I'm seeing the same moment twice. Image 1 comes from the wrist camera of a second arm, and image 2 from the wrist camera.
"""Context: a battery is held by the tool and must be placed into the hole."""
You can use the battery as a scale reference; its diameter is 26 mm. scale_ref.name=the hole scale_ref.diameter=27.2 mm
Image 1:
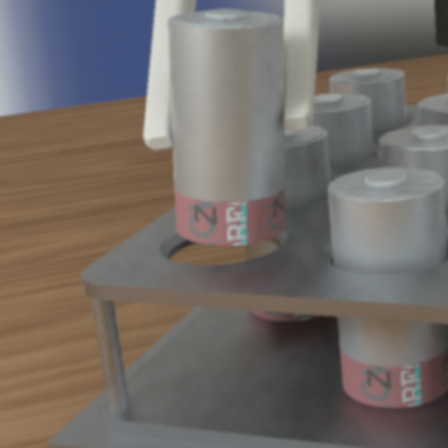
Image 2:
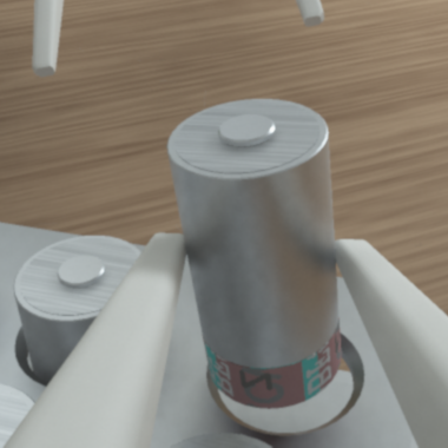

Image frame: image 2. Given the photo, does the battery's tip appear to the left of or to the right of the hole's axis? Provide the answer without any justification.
left

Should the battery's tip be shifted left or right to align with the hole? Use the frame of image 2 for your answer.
right

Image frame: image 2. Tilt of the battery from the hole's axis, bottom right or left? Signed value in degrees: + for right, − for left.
5

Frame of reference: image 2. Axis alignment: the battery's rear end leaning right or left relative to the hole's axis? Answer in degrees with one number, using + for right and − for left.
-5
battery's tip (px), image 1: [230, 228]
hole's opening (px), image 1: [223, 241]
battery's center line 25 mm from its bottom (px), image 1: [228, 126]
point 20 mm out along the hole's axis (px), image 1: [214, 162]
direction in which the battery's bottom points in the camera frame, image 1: [-0.01, 0.94, 0.35]
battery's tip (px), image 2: [274, 356]
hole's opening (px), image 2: [285, 369]
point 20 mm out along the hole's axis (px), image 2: [285, 293]
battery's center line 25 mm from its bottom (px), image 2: [262, 256]
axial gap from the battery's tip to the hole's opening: 3 mm
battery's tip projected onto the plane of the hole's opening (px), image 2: [274, 369]
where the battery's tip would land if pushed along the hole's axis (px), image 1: [232, 241]
